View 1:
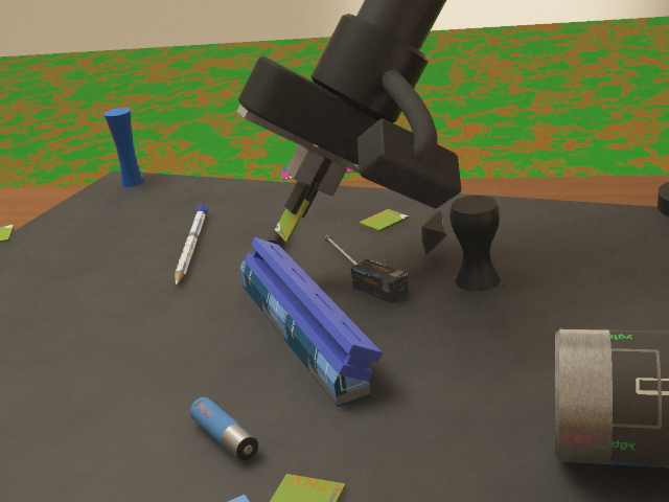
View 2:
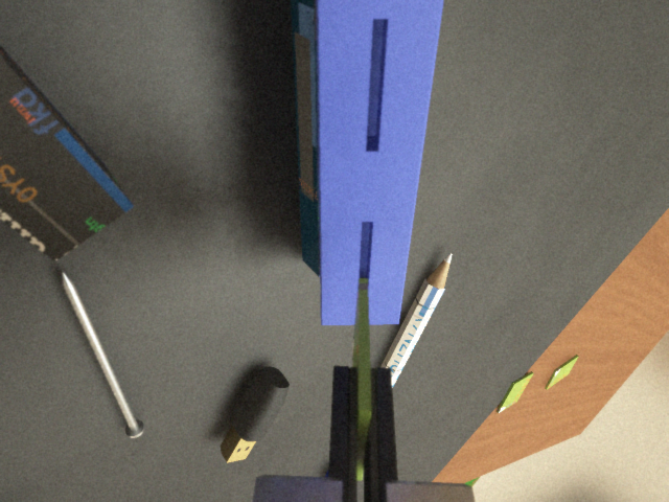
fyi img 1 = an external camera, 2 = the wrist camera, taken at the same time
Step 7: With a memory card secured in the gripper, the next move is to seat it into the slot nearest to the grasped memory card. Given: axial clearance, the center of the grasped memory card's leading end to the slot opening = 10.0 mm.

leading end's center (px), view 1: (281,236)
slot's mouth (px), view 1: (277,252)
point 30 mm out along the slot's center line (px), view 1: (294,213)
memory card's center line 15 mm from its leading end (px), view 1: (291,217)
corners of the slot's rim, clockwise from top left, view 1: (269,245), (272,246), (285,259), (281,258)
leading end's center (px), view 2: (359,316)
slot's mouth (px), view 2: (365,263)
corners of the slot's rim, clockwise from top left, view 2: (361,221), (373,221), (367,299), (357,299)
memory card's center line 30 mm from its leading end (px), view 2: (360,438)
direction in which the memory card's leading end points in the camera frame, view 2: [0.03, -0.64, 0.77]
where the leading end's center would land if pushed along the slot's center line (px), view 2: (357,285)
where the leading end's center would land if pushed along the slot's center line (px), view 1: (275,249)

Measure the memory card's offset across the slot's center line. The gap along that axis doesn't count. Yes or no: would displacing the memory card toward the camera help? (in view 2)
Yes

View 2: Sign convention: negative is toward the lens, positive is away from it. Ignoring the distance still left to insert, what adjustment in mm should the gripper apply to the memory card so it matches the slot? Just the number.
-7.0

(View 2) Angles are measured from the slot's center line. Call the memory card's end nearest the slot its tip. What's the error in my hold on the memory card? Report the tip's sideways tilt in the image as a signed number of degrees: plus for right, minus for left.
3°

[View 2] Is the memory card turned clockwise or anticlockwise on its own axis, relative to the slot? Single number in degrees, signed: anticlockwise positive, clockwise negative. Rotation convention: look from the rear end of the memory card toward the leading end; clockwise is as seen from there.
-1
